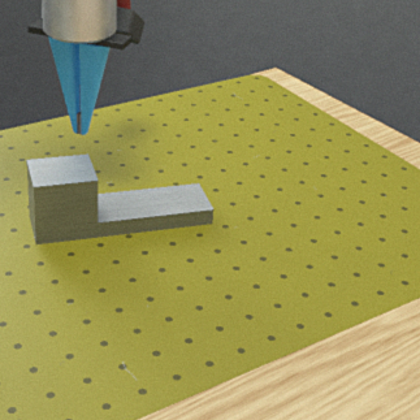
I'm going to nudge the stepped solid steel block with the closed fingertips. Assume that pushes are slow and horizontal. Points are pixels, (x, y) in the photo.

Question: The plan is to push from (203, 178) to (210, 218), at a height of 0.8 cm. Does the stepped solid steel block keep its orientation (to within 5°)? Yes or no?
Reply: No

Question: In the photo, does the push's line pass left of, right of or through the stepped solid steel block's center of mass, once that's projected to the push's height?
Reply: Right of it

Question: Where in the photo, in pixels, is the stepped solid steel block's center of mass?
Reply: (93, 202)

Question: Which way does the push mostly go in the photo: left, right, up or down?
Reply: down
